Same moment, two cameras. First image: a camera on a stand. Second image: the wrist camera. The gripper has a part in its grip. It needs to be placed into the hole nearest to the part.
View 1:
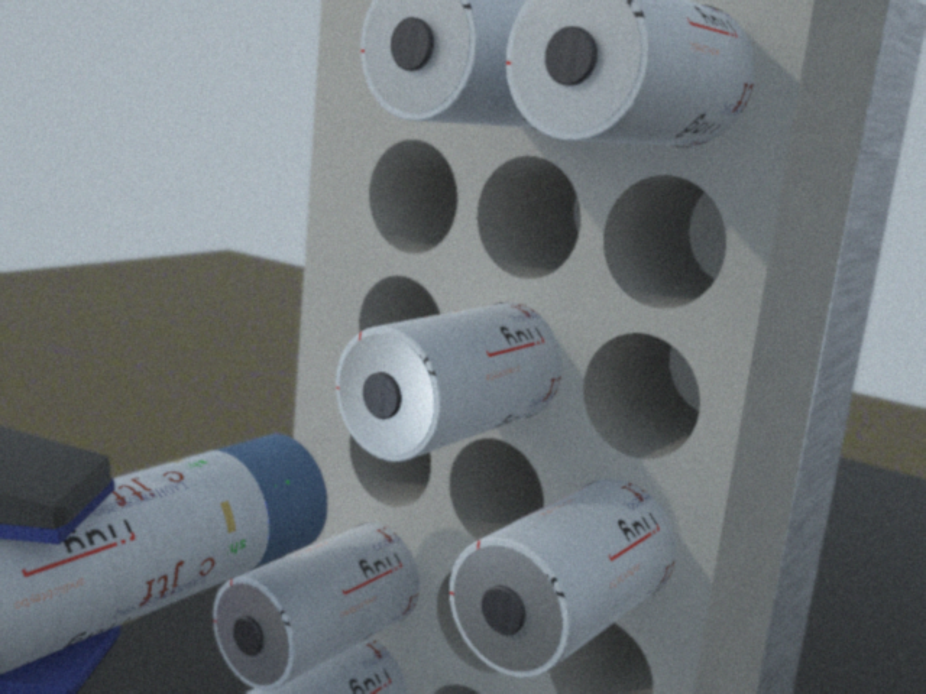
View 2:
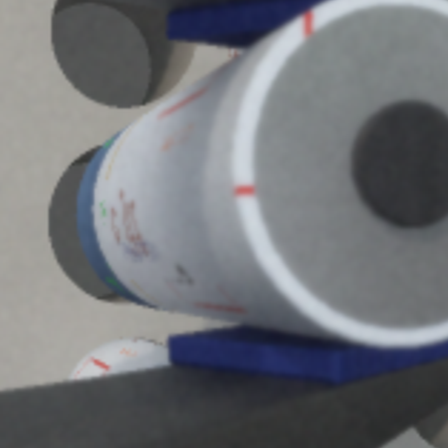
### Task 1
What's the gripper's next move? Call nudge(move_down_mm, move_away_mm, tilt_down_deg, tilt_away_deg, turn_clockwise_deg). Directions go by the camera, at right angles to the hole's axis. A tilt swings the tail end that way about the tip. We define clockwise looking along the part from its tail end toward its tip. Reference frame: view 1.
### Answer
nudge(-0.1, 0.1, 0, 0, 0)
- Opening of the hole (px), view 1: x=389, y=455
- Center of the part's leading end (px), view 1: x=286, y=491
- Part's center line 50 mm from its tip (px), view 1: x=26, y=581
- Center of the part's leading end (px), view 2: x=164, y=213
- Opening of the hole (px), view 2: x=123, y=222
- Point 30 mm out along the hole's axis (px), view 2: x=166, y=213
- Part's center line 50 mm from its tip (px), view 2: x=299, y=186
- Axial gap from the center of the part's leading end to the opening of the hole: 29 mm
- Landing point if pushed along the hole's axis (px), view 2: x=124, y=222
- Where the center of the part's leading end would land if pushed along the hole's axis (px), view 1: x=389, y=455
